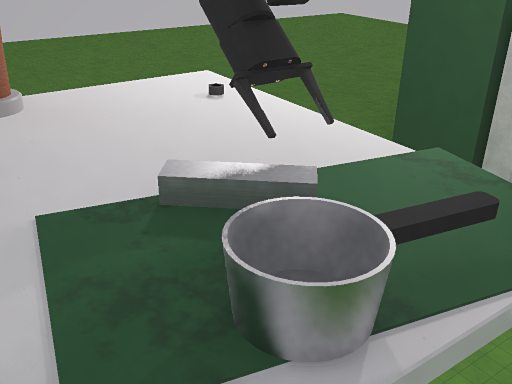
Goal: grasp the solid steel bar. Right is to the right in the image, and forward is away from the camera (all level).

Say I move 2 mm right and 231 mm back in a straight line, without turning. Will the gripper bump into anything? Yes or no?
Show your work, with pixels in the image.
Path of the gripper's tip: [303, 130] to [333, 244]
Height above the table: 54 mm to 54 mm
After 154 mm, a finger hits the pan at [279, 206].
Answer: Yes
